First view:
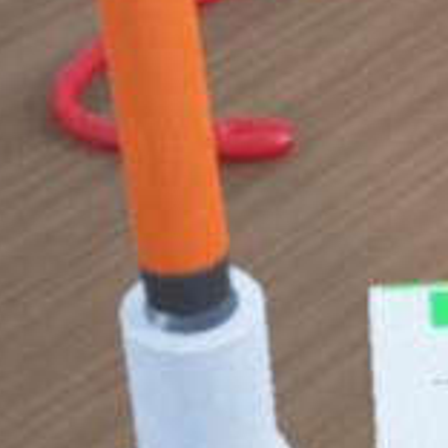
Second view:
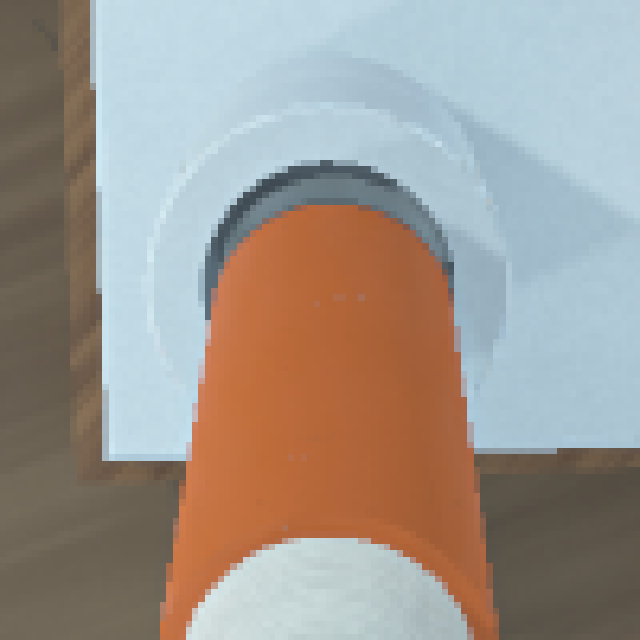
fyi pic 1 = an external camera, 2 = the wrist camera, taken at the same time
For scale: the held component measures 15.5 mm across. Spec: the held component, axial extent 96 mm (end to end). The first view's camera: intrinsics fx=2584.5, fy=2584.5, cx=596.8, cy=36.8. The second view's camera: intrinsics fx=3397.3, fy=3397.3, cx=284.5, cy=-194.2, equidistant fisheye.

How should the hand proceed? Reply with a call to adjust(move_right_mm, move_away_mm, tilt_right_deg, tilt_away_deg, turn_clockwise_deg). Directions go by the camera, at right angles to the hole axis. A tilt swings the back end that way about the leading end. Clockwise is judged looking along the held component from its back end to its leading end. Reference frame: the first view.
adjust(0.2, 0.4, 1, -5, 0)
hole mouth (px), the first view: [191, 304]
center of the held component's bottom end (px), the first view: [189, 295]
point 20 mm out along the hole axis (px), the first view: [181, 213]
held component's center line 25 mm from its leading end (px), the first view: [171, 173]
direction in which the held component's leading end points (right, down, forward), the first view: [0.05, 0.88, 0.47]
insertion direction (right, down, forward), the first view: [0.01, 0.84, 0.54]
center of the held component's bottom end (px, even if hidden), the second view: [333, 286]
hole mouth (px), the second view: [328, 287]
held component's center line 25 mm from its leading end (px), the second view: [332, 383]
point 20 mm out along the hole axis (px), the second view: [328, 331]
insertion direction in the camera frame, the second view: [0.01, 0.00, 1.00]
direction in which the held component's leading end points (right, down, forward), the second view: [0.02, -0.09, 1.00]
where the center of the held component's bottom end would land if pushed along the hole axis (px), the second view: [333, 281]
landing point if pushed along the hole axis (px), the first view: [190, 306]
